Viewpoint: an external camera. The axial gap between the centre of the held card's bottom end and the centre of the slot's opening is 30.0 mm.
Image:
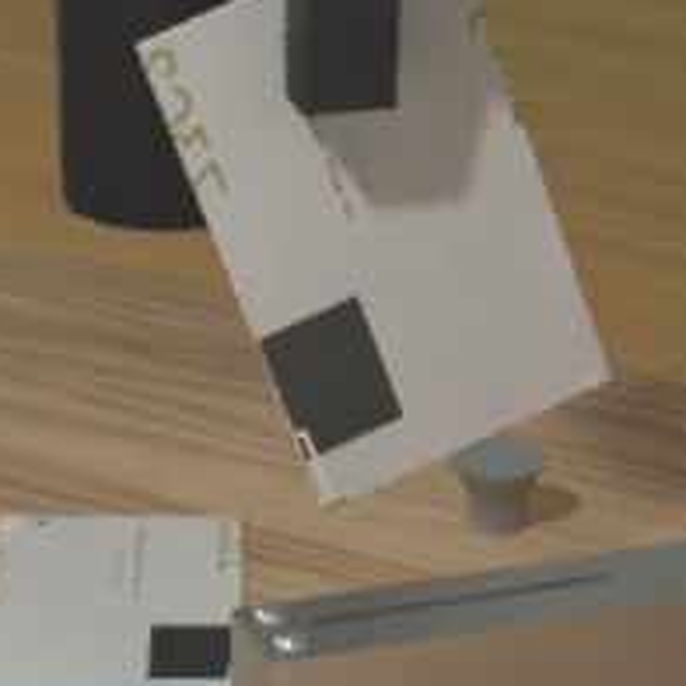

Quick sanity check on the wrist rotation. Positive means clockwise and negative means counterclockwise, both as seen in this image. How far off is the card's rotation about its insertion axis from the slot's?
3.0°
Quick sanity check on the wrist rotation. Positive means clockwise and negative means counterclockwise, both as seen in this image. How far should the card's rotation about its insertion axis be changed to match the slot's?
-3.0°
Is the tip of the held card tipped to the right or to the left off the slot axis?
right
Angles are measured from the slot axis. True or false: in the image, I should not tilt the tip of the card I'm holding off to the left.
False
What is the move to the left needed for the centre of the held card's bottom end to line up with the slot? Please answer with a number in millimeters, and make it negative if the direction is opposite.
-0.3
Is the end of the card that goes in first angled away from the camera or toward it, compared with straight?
away
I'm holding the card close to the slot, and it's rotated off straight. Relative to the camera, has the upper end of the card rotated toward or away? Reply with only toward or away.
toward
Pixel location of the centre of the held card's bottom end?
[468, 444]
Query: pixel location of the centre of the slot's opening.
[465, 598]
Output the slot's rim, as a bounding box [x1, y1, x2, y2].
[310, 572, 616, 626]
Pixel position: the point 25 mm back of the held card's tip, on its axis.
[420, 315]
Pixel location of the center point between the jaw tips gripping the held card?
[329, 90]
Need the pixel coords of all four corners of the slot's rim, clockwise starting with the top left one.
[310, 618], [609, 572], [616, 579], [316, 626]
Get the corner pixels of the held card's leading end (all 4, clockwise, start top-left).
[331, 507], [602, 380], [604, 382], [332, 509]
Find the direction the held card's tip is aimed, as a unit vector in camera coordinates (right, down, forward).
[0.34, 0.83, 0.45]
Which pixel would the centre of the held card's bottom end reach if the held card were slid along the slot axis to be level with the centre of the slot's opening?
[463, 603]
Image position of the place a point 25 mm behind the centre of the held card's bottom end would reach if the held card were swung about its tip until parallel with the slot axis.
[472, 306]
